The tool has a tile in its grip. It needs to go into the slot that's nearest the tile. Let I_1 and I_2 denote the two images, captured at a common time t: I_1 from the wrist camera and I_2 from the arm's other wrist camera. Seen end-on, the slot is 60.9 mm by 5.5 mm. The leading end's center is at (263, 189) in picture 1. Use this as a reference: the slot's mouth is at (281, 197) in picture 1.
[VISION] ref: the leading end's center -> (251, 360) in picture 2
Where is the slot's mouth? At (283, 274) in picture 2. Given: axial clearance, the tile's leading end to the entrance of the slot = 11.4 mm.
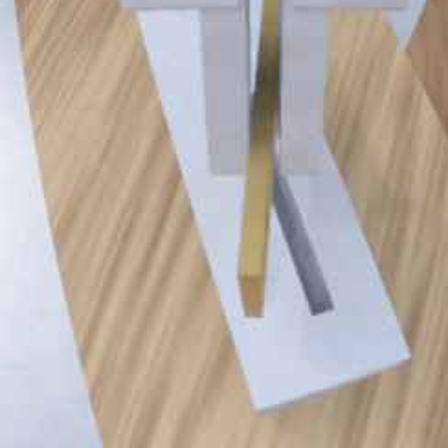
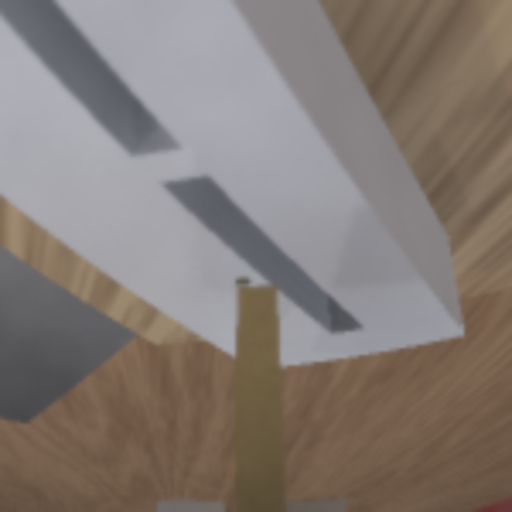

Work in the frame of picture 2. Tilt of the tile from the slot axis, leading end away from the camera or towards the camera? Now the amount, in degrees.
0°
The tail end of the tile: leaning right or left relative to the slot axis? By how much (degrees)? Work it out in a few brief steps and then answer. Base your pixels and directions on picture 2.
Leading end at (251, 360)
20 mm back along its center line: (254, 504)
If it were straight, that would be at (255, 504)
The difference has a component of 0.5 px left
At about 8.85 px/mm, that's 0.5 / 8.85 = 0.1 mm
Its tail end leans asin(0.1 / 20) = 0° that way
So: 0°
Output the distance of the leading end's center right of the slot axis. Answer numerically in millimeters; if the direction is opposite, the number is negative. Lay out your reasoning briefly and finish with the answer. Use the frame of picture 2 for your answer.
Leading end at (251, 360), slot at (283, 274)
Gap along the axis ≈ 11.4 mm
Pushed straight in, it lands at (250, 282)
Its miss has a component of 33.3 px left
Scale that way ≈ 7.75 px/mm
Offset = 33.3 / 7.75 = 4.3 mm
So: -4.3
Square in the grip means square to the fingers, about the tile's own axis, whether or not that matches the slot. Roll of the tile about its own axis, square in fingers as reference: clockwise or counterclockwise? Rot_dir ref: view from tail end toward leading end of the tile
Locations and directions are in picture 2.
Clockwise
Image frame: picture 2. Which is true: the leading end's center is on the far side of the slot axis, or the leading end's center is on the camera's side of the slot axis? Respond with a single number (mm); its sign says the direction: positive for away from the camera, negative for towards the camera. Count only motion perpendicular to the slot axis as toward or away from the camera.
+2.9
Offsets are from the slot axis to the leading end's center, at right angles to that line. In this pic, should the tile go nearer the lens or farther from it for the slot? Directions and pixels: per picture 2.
Nearer
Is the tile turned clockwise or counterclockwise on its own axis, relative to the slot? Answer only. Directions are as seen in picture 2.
Clockwise
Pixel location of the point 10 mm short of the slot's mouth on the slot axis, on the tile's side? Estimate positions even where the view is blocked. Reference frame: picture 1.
(282, 181)
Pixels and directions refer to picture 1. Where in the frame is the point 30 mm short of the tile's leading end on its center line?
(263, 127)
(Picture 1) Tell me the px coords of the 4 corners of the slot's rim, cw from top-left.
(235, 98), (255, 93), (334, 309), (312, 316)
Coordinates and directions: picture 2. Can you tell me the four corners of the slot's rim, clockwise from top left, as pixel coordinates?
(159, 182), (208, 175), (365, 328), (331, 333)
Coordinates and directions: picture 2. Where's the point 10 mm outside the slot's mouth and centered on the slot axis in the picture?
(286, 343)
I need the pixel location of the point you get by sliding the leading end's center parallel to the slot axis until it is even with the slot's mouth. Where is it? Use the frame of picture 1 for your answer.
(264, 207)
